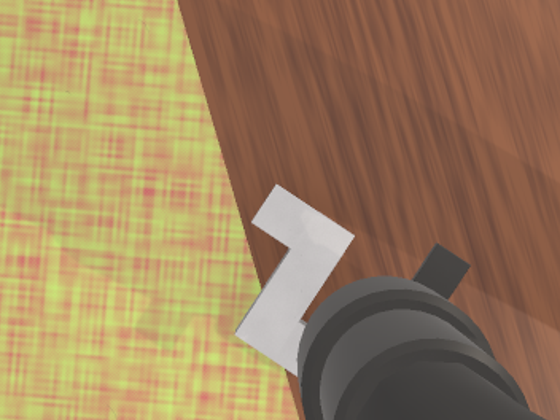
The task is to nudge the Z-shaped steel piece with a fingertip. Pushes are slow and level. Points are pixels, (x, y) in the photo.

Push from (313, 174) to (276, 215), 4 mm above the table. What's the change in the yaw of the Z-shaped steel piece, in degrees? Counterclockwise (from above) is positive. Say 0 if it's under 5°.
12
